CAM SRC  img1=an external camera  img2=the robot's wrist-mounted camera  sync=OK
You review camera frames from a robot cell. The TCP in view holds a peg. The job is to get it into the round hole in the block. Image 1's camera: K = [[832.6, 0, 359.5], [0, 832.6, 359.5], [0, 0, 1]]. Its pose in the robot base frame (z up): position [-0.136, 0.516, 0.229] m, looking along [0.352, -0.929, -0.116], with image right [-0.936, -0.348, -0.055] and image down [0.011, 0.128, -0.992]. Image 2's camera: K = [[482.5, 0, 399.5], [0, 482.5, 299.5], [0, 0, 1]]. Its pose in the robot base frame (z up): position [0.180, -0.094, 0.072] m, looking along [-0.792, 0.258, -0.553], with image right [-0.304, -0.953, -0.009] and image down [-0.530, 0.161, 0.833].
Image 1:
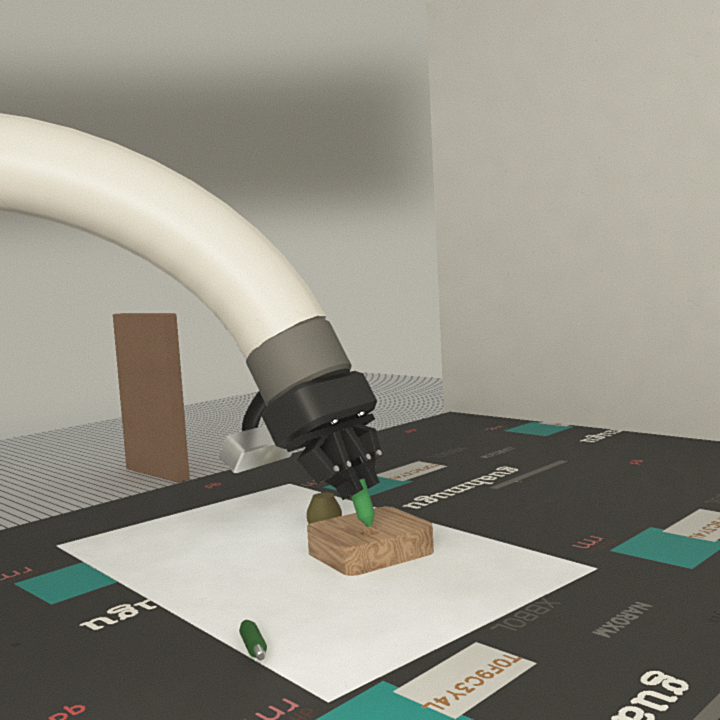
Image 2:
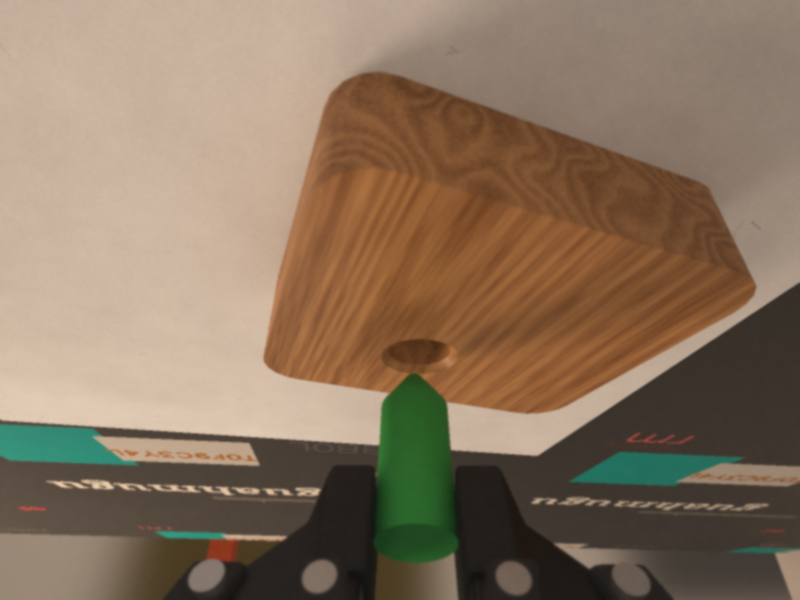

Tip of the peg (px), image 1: (369, 526)
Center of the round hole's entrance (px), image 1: (369, 531)
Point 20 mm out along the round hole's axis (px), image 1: (368, 506)
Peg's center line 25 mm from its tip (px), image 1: (360, 494)
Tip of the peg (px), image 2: (414, 378)
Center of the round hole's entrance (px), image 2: (419, 357)
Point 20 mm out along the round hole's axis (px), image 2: (420, 446)
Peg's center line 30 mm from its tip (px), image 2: (415, 508)
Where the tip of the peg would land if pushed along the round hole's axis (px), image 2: (413, 359)
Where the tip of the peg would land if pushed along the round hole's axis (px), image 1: (369, 532)
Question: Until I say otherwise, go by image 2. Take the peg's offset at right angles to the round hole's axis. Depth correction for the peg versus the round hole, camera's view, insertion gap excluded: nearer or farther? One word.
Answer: nearer
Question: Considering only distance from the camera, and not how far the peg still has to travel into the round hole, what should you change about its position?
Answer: Move it closer to the camera
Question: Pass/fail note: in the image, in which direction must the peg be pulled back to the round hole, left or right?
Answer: Right
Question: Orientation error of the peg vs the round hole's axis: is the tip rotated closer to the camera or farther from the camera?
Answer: Farther
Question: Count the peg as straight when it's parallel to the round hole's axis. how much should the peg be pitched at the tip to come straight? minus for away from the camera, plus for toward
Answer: +18°
